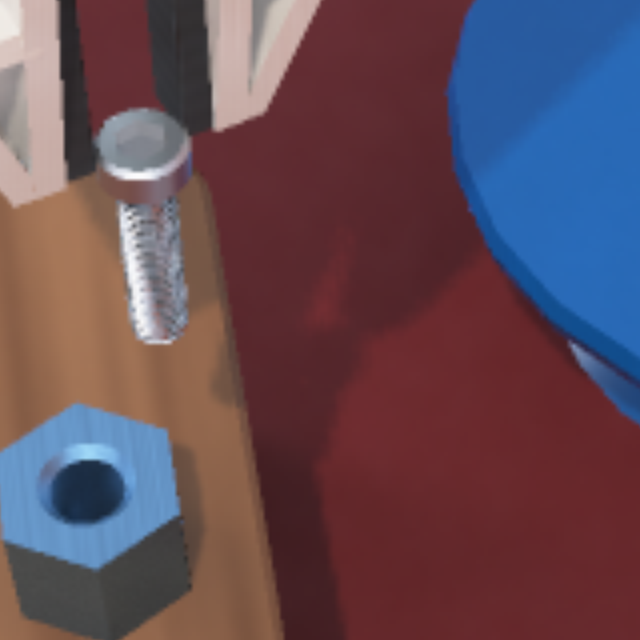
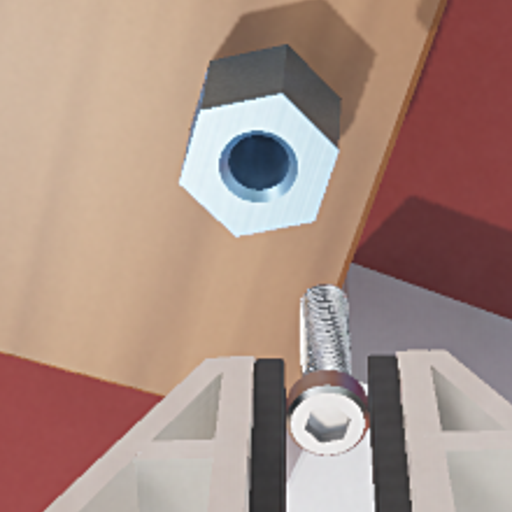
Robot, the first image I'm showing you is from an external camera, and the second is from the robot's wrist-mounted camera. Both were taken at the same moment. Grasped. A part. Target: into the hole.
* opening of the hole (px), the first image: (86, 484)
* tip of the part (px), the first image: (159, 323)
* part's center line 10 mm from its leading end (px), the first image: (149, 228)
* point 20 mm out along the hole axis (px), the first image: (54, 326)
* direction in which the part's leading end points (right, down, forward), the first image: [-0.04, 0.62, 0.78]
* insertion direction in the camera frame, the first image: [-0.02, 0.58, 0.82]
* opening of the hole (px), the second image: (258, 167)
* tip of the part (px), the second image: (324, 303)
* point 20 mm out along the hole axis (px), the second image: (243, 277)
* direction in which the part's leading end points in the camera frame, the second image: [0.03, -0.56, 0.83]
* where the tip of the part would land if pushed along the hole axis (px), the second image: (330, 194)
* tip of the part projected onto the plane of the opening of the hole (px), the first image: (182, 477)
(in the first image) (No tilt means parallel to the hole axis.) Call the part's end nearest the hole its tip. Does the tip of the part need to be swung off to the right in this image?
Yes.
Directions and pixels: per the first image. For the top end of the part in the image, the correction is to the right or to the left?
left
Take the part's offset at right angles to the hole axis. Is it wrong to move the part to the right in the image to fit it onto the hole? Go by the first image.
Yes
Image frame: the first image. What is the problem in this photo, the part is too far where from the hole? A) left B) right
B
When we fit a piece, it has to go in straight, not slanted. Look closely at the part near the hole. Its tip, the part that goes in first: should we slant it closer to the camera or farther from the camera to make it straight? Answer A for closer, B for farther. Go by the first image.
B
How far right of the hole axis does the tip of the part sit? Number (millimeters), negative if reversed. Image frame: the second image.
6.8
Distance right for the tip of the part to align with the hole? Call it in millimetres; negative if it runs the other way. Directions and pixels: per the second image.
-6.8
